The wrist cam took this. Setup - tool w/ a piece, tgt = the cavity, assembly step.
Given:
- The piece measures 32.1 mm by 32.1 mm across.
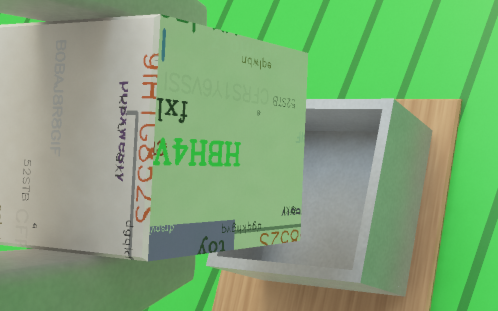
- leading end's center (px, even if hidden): (231, 144)
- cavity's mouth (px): (298, 183)
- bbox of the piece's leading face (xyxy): [162, 56, 307, 237]
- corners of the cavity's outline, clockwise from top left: (252, 108), (382, 108), (352, 270), (216, 256)
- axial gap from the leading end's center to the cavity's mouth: 28.8 mm
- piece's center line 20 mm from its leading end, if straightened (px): (149, 104)
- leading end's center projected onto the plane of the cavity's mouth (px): (318, 187)

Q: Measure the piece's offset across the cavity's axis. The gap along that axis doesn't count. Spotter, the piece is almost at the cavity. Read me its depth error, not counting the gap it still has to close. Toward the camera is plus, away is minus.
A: +5.1 mm

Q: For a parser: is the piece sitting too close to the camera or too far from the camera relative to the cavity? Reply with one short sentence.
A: It is too close to the camera.

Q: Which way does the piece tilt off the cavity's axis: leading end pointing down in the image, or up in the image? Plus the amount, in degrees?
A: 15° up
